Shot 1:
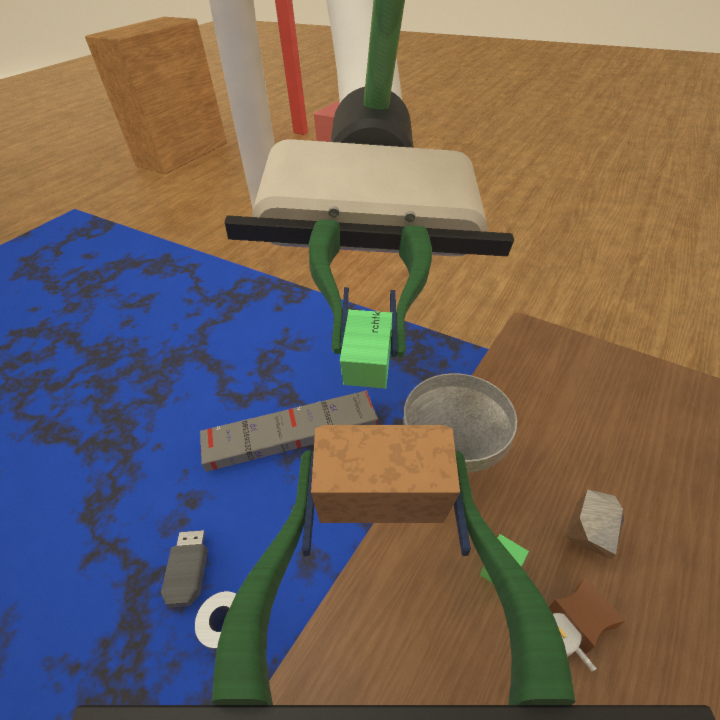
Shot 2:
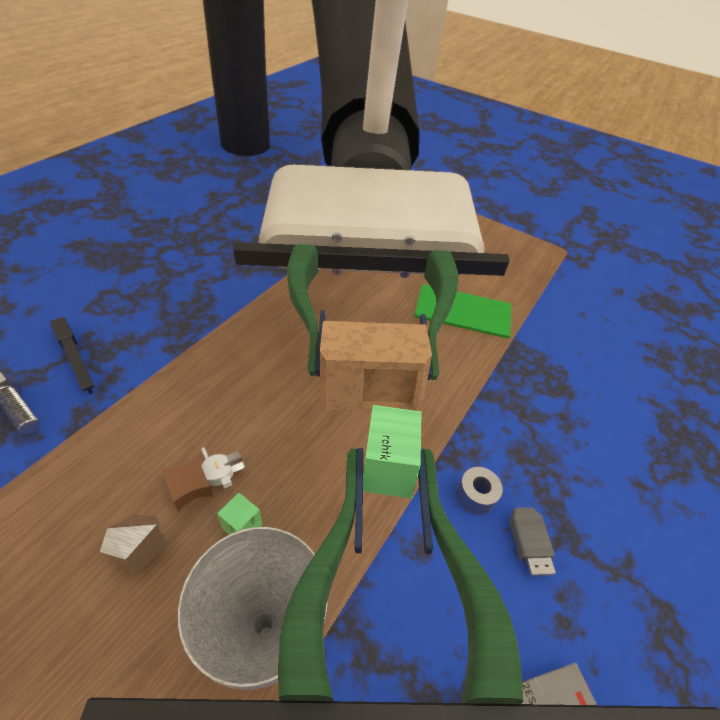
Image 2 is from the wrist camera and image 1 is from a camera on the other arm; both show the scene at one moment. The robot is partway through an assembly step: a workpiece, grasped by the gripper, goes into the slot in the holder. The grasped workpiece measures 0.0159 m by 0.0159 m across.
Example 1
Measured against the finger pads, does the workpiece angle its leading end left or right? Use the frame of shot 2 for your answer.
right

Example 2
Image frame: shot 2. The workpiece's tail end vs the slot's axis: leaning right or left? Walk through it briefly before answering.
Leading end at [394, 424]
20 mm back along its center line: [390, 471]
If it were straight, that would be at [398, 472]
The difference has a component of 7.6 px left
At about 3.31 px/mm, that's 7.6 / 3.31 = 2.3 mm
Its tail end leans asin(2.3 / 20) = 7° that way, so its leading end points right
Final answer: left

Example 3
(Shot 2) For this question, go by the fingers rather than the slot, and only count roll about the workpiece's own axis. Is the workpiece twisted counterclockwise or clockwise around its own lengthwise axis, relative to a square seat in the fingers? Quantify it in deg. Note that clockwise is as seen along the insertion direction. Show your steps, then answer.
Across its leading end, its midline runs from [370, 421] to [417, 428]
Square in the fingers, that would run from [370, 423] to [417, 426]
So it's rolled about 5° clockwise
Final answer: clockwise, 5 degrees

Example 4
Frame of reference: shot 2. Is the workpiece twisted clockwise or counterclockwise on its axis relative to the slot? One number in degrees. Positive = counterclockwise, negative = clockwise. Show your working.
Across its leading end, its midline runs from [370, 421] to [417, 428]
Matched to the slot, that would run from [370, 422] to [417, 427]
So it's rolled about 2° clockwise
Final answer: -2

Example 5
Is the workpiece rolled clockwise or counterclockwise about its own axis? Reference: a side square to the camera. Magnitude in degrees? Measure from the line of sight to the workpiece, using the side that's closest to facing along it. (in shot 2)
clockwise, 4 degrees

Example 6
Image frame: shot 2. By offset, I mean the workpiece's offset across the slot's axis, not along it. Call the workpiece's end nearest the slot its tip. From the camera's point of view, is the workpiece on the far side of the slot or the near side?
The near side

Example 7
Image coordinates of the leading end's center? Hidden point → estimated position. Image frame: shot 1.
[363, 375]

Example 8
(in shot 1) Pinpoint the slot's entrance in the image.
[363, 443]

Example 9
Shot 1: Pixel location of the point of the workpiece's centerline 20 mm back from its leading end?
[370, 330]

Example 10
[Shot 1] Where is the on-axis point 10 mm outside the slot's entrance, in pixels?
[363, 416]

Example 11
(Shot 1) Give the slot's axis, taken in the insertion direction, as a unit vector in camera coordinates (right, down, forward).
[0.00, 0.83, -0.55]

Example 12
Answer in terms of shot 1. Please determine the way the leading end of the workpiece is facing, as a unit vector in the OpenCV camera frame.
[-0.12, 0.83, -0.54]

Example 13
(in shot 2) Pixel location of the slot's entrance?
[389, 389]

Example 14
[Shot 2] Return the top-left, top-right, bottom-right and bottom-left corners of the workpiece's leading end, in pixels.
[373, 404], [421, 411], [413, 444], [368, 437]

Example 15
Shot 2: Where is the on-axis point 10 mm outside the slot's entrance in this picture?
[390, 408]

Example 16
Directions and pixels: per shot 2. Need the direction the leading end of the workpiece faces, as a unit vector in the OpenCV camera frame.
[0.11, -0.61, 0.78]

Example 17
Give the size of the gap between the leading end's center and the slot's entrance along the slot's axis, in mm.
23.6 mm

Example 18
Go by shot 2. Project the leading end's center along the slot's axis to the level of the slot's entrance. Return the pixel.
[390, 379]

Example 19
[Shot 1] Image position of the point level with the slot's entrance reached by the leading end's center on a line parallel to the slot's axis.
[363, 436]
